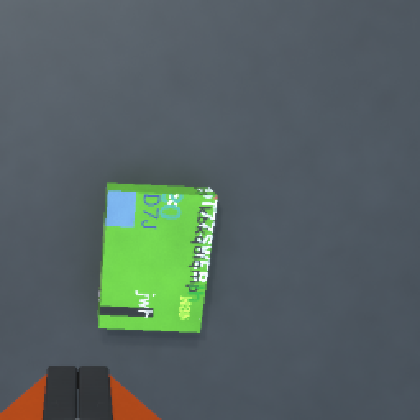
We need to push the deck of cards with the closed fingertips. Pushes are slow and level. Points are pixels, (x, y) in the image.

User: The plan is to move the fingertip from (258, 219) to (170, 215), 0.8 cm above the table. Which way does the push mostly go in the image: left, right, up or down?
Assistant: left

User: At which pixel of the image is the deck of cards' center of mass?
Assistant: (153, 258)

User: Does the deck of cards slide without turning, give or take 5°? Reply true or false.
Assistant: false
